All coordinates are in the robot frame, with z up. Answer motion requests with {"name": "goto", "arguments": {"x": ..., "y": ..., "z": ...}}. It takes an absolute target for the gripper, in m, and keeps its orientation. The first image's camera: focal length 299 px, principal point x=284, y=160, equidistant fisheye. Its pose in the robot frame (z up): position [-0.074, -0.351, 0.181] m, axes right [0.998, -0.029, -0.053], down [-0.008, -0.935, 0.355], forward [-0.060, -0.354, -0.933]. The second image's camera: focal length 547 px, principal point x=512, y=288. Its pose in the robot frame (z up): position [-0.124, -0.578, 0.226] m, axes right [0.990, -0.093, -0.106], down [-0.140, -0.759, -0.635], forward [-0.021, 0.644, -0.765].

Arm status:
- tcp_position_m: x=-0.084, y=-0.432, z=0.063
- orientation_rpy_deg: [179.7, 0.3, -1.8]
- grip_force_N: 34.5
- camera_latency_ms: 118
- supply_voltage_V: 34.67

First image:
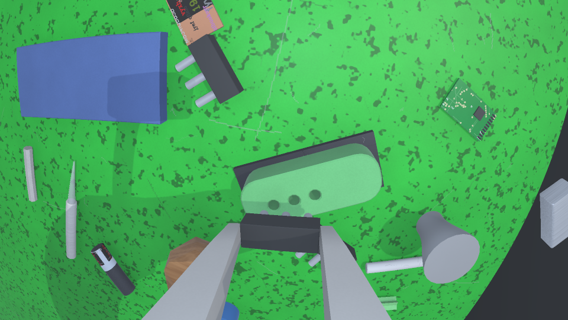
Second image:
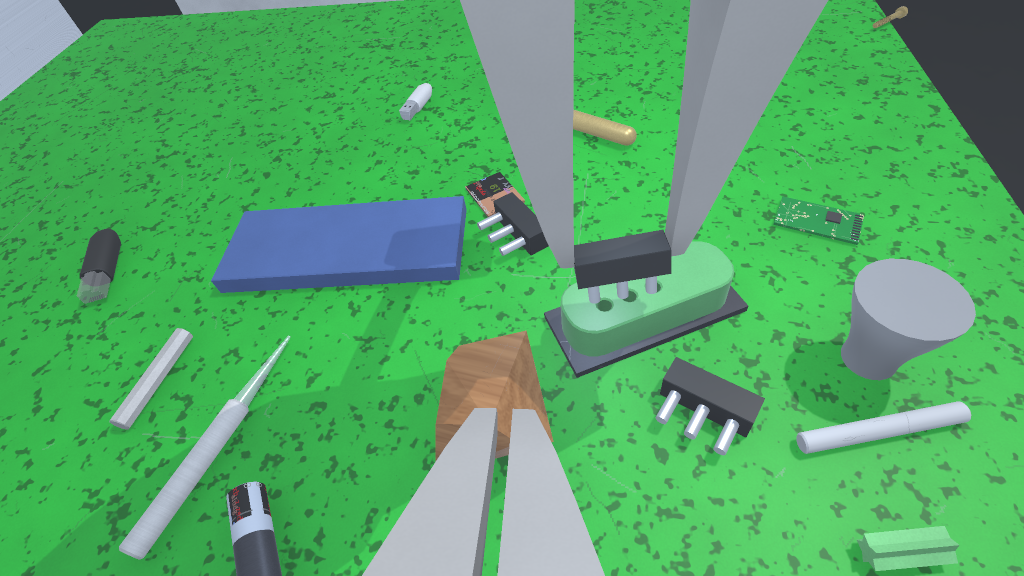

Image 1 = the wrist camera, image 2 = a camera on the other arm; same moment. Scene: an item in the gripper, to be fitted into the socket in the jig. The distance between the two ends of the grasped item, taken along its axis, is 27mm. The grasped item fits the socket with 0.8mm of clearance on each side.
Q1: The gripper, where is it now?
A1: x=-0.084, y=-0.432, z=0.063
